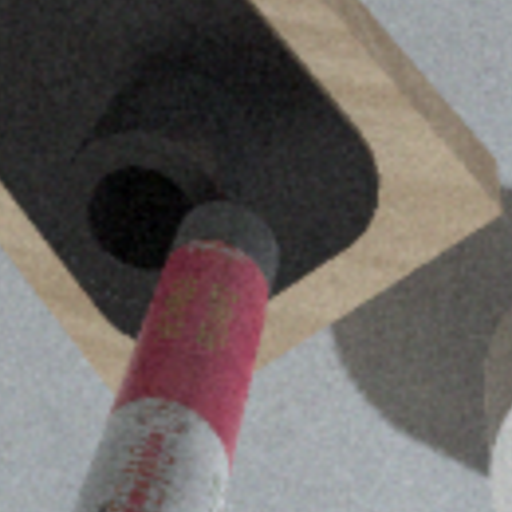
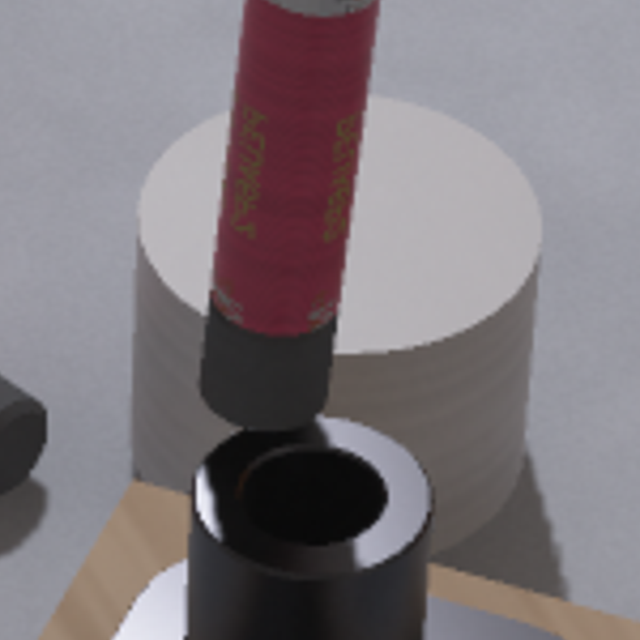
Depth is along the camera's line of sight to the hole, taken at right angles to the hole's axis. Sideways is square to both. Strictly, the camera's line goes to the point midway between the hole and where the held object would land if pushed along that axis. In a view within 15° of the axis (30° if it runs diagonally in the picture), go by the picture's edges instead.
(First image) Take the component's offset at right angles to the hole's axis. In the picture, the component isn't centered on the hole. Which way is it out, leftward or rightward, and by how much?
Rightward, 10 mm
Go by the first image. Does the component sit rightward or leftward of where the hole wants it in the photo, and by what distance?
Rightward, 10 mm
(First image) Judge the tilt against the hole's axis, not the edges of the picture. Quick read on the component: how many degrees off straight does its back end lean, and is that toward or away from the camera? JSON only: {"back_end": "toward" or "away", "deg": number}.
{"back_end": "away", "deg": 4}
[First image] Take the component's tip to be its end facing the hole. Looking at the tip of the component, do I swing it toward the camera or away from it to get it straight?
Away
